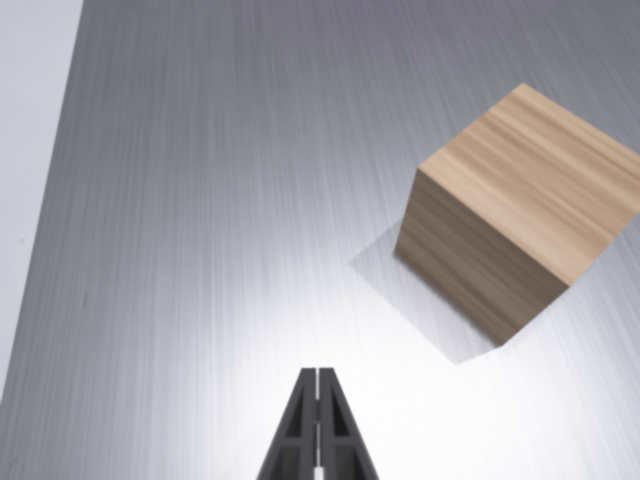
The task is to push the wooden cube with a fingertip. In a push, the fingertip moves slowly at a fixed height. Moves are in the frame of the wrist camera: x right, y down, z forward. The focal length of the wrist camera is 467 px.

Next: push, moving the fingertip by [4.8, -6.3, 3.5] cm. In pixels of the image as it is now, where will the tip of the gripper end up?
[464, 161]

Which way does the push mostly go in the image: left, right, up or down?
up

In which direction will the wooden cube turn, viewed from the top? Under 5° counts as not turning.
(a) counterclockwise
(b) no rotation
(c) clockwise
c

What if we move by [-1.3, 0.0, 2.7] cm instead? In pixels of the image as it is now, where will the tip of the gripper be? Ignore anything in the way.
[275, 360]

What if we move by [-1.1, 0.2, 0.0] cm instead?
[275, 393]

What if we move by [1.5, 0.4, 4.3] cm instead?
[362, 359]
